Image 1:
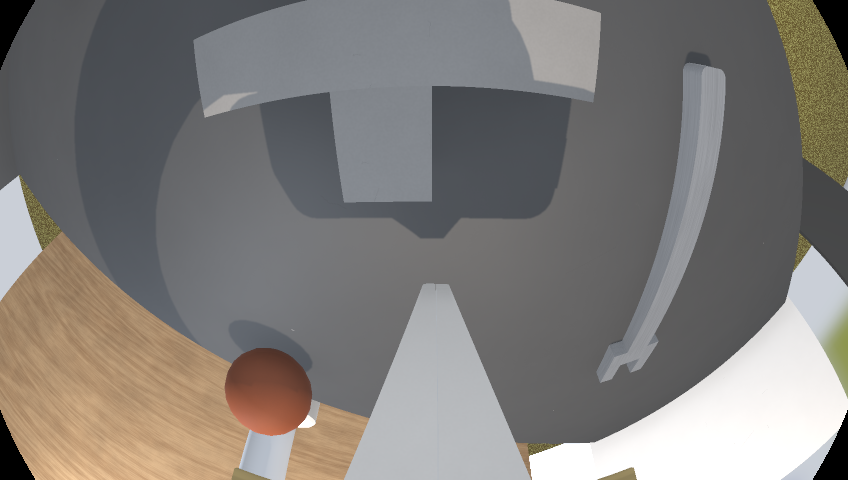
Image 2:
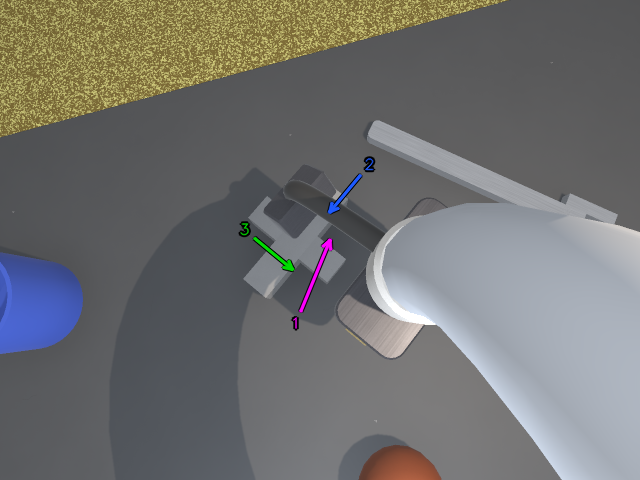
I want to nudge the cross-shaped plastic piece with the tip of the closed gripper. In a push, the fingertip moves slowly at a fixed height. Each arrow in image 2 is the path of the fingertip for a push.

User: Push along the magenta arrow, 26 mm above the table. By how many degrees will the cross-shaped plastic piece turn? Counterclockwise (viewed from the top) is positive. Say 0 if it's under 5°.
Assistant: 35
